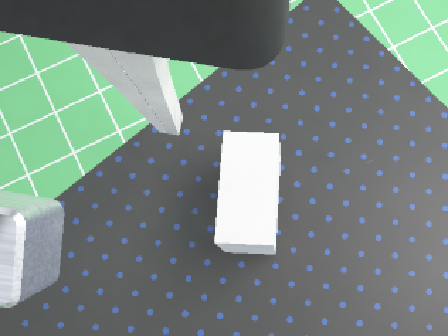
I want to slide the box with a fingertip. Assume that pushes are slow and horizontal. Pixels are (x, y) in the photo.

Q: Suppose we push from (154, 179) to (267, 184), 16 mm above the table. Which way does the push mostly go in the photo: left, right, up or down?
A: right

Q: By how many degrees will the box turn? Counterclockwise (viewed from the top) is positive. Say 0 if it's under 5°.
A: -41
